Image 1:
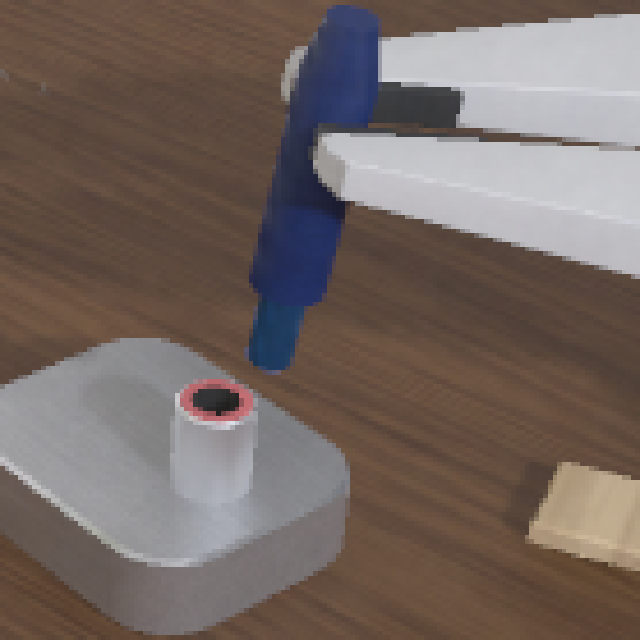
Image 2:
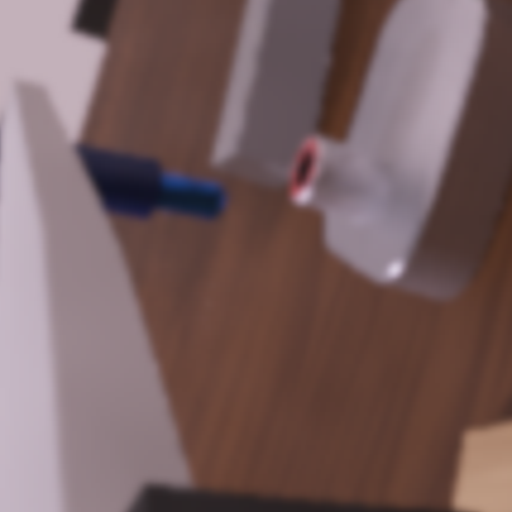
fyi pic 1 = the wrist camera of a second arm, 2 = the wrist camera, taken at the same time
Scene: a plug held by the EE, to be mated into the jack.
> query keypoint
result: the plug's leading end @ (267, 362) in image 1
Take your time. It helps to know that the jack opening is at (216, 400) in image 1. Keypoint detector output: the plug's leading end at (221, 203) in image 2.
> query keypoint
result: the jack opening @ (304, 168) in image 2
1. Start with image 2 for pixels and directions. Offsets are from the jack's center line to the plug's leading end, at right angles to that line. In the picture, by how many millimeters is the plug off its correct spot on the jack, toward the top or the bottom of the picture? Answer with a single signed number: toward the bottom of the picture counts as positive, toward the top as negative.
+8.6 mm
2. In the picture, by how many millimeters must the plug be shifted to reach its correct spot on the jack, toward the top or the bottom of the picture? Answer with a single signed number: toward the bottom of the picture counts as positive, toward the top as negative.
-8.6 mm
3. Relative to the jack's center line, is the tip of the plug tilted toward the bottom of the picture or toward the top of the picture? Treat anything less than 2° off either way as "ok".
up
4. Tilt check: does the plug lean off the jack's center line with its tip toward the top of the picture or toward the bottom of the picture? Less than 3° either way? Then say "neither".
up
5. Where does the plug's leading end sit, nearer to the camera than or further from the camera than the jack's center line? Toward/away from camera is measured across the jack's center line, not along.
further
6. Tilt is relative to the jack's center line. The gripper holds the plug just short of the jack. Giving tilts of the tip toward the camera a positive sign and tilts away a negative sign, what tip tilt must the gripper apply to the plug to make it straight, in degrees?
+4.5°
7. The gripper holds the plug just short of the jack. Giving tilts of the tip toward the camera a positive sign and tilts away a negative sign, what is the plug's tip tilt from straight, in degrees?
-4.5°
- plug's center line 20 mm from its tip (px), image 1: (303, 218)
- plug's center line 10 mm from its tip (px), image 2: (157, 190)
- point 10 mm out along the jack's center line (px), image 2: (243, 148)
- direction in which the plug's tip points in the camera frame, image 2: [0.97, 0.20, 0.15]
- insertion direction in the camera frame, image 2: [0.95, 0.30, 0.07]
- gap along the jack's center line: 10.4 mm
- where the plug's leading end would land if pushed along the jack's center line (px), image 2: (284, 222)
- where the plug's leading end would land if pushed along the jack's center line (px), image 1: (260, 435)
